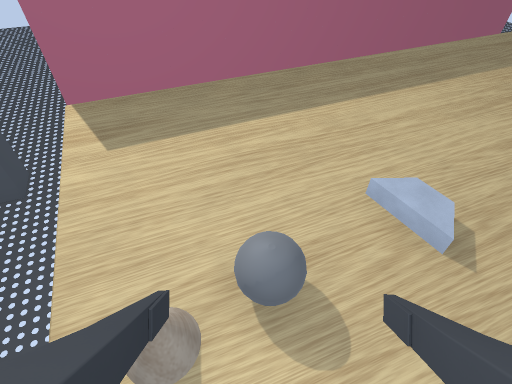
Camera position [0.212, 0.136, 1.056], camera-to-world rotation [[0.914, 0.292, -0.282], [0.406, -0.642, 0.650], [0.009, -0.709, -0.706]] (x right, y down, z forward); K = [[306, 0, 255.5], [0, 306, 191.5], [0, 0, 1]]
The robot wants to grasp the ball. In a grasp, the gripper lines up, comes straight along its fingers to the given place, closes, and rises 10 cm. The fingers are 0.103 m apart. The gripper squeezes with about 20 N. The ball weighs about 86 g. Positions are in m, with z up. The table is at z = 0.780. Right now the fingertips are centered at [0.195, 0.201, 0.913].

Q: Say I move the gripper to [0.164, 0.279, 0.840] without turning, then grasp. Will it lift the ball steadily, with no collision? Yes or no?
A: No

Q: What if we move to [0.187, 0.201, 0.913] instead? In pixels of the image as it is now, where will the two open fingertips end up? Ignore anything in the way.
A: [156, 297] and [367, 301]

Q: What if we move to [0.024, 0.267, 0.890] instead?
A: [50, 164] and [173, 166]

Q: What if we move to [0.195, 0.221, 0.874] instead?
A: [201, 301] and [368, 305]
